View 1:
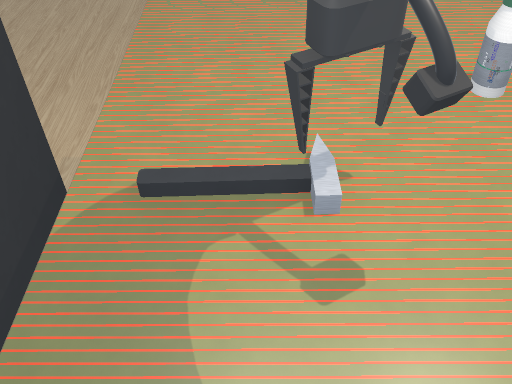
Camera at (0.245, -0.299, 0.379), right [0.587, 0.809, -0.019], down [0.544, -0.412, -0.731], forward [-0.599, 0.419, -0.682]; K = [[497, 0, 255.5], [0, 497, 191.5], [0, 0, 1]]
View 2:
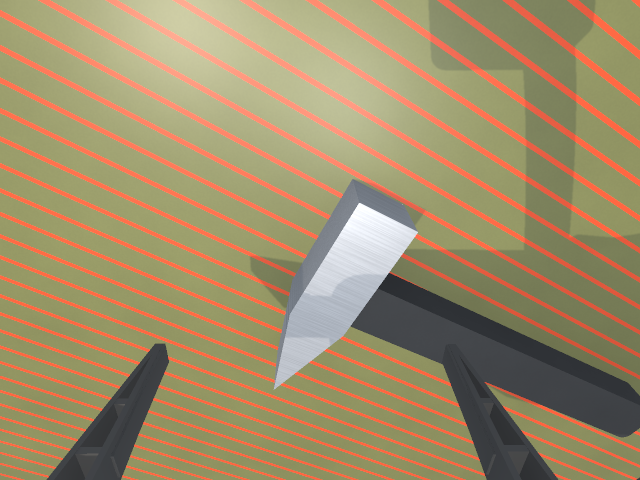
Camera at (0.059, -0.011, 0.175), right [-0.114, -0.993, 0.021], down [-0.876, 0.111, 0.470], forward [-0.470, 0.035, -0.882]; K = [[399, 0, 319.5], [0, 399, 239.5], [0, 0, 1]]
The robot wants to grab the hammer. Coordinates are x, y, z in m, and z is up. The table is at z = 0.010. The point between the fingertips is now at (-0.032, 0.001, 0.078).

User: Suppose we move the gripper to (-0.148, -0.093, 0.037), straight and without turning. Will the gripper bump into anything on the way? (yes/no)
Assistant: no

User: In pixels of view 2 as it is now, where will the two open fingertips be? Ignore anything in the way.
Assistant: (426, 438) and (588, 437)

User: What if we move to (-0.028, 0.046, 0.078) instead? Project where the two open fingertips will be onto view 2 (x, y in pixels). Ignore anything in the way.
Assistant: (24, 356) and (305, 356)

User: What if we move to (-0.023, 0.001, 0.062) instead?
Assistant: (174, 300) and (431, 301)
